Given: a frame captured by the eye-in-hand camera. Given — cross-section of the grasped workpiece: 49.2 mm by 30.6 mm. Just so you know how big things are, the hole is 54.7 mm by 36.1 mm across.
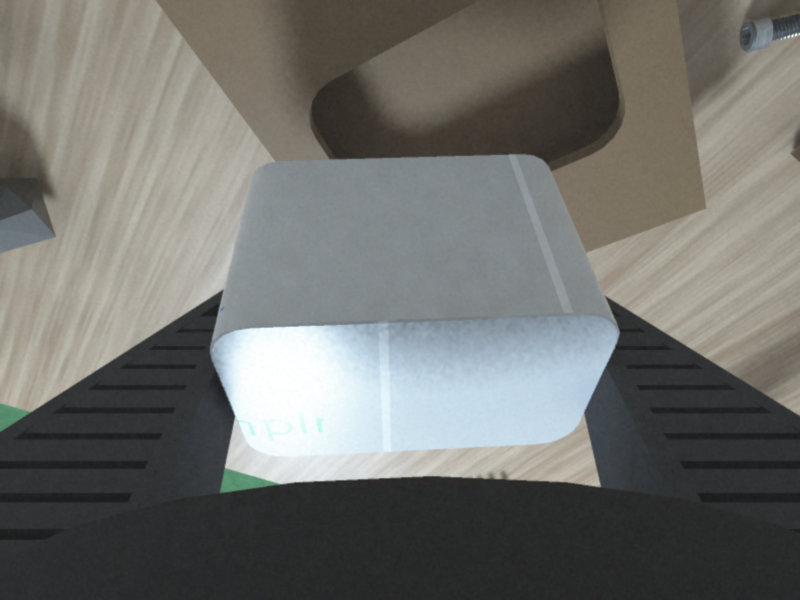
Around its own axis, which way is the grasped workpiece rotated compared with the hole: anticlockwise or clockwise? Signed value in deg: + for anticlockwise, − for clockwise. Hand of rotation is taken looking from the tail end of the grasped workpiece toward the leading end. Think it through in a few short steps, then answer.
Across its leading end, its midline runs from (260, 237) to (539, 228)
Matched to the hole, that would run from (285, 282) to (536, 175)
So it's rolled about 27° clockwise
So: -27
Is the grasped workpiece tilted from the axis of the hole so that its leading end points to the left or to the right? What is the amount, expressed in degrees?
2° left
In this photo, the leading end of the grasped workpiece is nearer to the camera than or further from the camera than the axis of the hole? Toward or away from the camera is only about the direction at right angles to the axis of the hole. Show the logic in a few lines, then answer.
Leading end at (401, 233), hole at (467, 120)
Gap along the axis ≈ 20.0 mm
Pushed straight in, it lands at (400, 174)
Its miss has a component of 44.4 px further from the camera
Scale that way ≈ 4.68 px/mm
Offset = 44.4 / 4.68 = 9.5 mm
So: further
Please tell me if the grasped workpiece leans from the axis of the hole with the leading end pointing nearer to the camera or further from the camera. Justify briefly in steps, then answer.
If it were straight, the grasped workpiece would be seen about 36° from end-on
It's seen about 40° from end-on
Its tail end leans 40 - 36 = 4° further from the camera, so its leading end points nearer to the camera
So: nearer
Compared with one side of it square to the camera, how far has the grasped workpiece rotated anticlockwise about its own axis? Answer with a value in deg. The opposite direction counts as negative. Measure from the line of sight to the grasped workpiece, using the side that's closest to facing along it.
-4
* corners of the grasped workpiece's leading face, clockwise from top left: (242, 161), (557, 152), (524, 288), (275, 298)
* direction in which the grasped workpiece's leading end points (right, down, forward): [-0.05, -0.73, 0.68]
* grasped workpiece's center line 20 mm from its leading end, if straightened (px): (403, 312)
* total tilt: 4°
